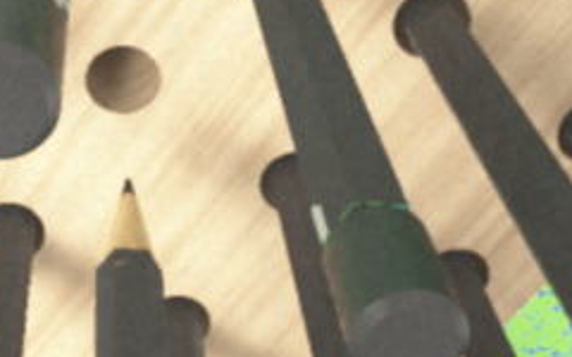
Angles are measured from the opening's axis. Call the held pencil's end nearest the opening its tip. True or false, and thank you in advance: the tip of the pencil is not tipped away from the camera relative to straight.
True

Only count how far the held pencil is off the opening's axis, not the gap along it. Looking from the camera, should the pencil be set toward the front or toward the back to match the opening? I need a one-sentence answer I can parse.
It should be set toward the front.

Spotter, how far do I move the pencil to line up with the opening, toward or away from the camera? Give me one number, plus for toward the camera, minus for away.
+3 mm
